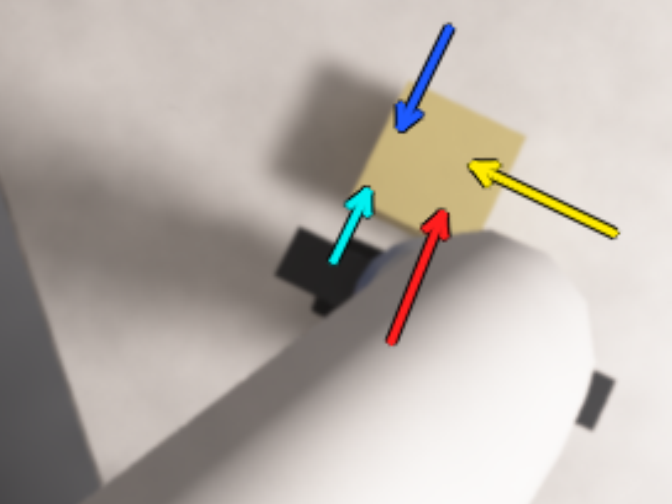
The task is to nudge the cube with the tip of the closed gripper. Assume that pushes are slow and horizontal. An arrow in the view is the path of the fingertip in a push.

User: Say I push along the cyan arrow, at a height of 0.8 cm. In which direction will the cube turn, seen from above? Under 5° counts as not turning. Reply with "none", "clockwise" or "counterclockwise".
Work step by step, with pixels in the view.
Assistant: The push goes from (333, 261) to (367, 191).
In the view, it goes mostly up.
The center of mass is at (435, 172). Projected to the push's height, it's at (433, 176).
The push's line passes left of the center of mass.
Pushing up, left of the center of mass, turns it clockwise.
Answer: clockwise
